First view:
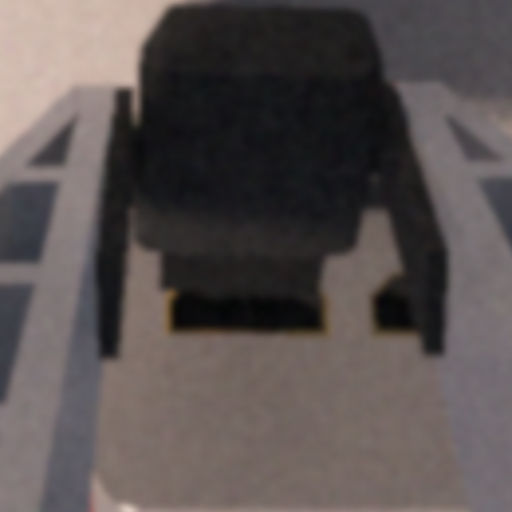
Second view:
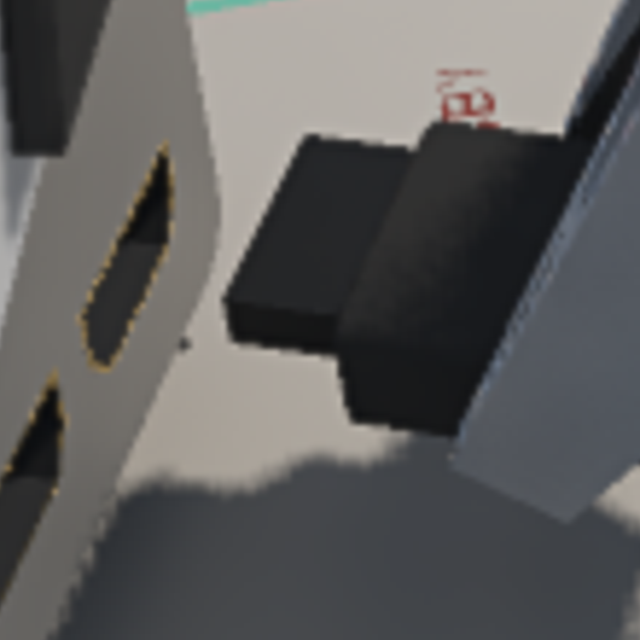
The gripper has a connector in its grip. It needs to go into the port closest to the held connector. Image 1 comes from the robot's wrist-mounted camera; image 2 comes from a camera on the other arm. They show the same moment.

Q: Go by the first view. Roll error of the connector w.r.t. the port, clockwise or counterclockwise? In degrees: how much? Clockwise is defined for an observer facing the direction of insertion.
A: 0°

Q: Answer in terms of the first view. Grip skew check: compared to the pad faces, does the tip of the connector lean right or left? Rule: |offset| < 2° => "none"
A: Left

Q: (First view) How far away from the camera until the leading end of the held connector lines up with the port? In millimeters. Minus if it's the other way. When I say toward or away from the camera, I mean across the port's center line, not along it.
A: 2.2

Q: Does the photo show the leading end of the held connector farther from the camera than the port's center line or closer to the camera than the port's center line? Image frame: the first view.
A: Closer
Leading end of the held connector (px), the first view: (238, 265)
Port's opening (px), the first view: (247, 303)
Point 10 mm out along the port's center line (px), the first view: (250, 256)
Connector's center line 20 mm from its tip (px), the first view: (251, 162)
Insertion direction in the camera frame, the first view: [-0.03, 0.65, 0.76]
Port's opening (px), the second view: (131, 267)
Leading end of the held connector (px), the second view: (269, 250)
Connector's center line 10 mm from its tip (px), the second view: (390, 267)
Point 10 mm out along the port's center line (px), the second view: (252, 281)
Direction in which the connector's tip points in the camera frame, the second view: [-0.97, -0.09, 0.23]
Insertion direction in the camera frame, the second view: [-0.98, -0.07, 0.19]
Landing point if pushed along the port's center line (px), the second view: (134, 234)
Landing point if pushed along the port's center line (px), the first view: (235, 317)

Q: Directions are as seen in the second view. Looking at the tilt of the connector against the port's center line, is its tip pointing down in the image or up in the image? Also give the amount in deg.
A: 1° up
